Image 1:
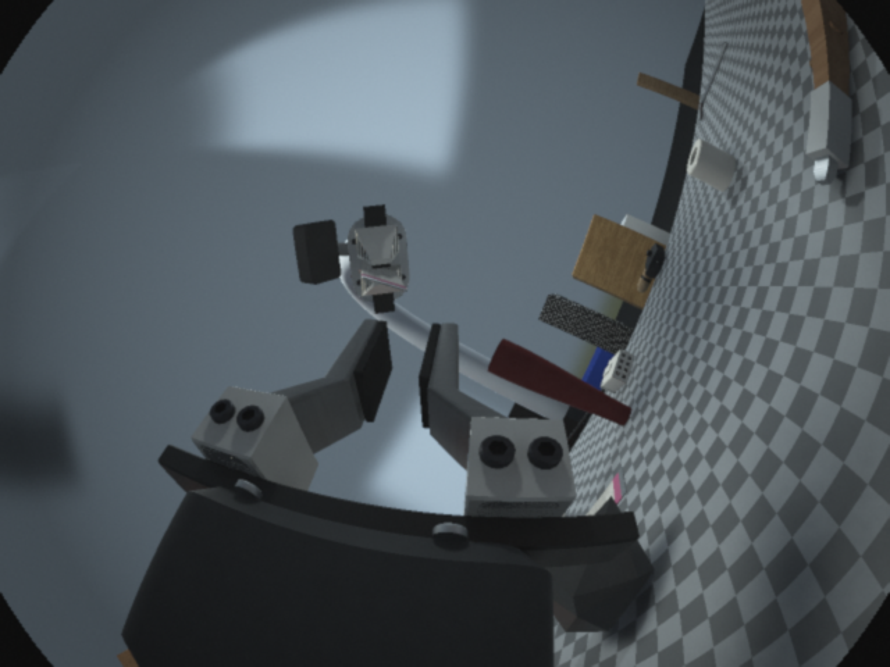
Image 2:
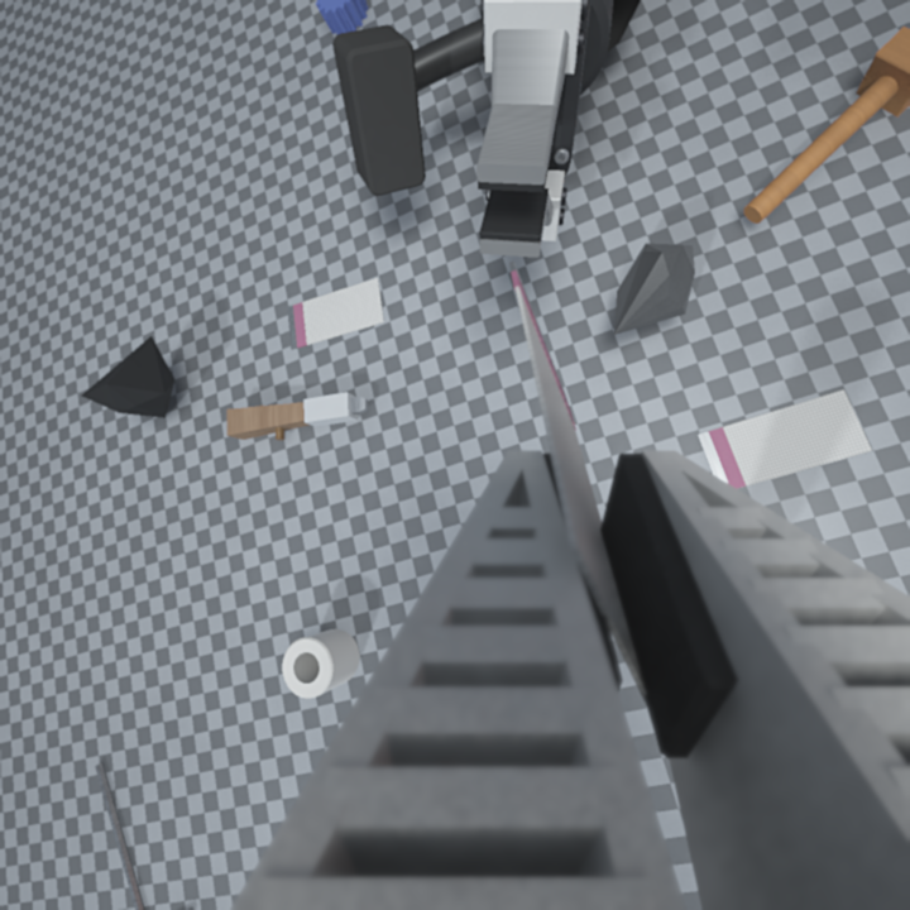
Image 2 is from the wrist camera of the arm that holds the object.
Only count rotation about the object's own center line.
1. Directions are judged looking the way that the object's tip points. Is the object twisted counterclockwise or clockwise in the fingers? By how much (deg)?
counterclockwise, 24.7°
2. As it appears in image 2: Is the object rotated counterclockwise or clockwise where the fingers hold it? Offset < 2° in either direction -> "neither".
counterclockwise
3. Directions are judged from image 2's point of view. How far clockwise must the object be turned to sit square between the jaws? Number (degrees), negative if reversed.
24.7
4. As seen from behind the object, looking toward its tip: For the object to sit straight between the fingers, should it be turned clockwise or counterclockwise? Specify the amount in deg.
clockwise, 24.7°
